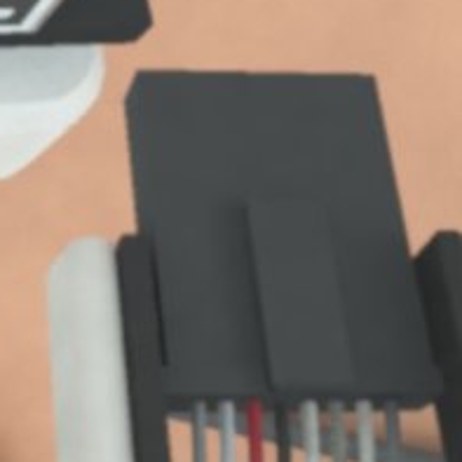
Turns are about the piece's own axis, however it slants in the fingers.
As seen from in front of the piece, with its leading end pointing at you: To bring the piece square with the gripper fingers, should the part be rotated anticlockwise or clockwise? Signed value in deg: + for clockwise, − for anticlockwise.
4
